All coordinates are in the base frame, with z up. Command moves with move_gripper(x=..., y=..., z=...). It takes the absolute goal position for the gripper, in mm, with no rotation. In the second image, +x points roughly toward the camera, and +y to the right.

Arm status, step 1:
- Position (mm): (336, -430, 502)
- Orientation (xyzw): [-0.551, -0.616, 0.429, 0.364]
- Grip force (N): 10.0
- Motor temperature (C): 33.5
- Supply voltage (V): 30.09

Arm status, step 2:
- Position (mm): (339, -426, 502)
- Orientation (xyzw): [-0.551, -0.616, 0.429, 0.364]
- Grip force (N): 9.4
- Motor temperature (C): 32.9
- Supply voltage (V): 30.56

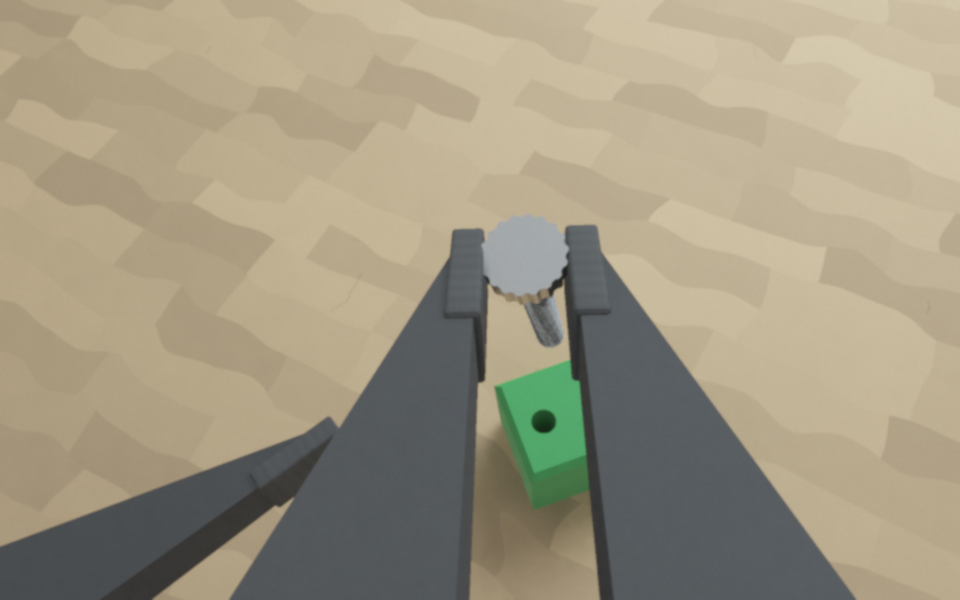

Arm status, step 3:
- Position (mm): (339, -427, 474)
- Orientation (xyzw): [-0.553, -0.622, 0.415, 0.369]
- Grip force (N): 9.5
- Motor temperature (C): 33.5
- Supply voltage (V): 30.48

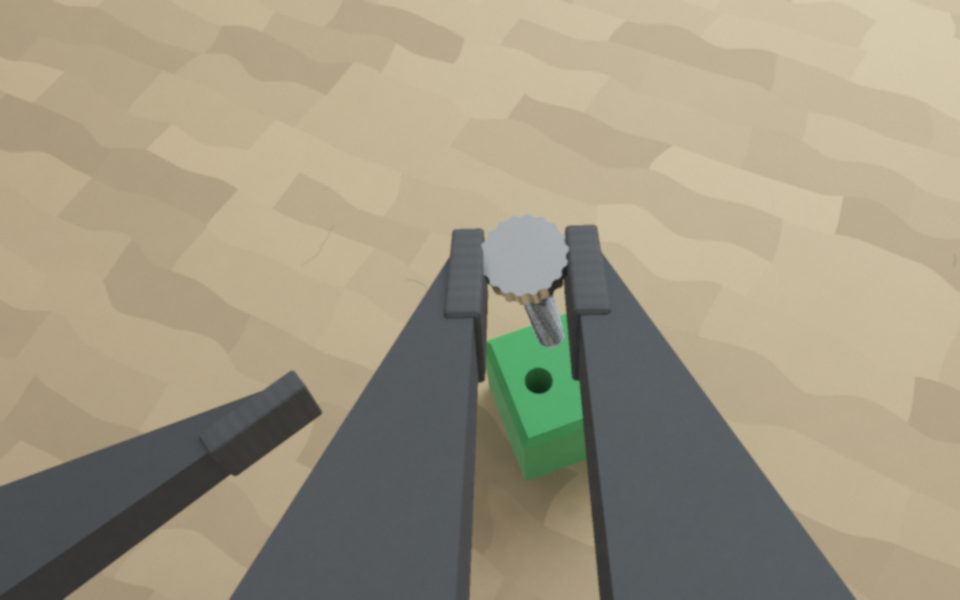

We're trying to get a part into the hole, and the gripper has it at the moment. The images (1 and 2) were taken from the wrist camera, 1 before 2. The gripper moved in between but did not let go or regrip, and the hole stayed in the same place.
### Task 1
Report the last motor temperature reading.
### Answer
33.5 C
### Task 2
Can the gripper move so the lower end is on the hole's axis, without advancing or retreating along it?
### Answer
move_gripper(x=338, y=-430, z=474)
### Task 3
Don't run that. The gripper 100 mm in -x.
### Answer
move_gripper(x=239, y=-427, z=474)
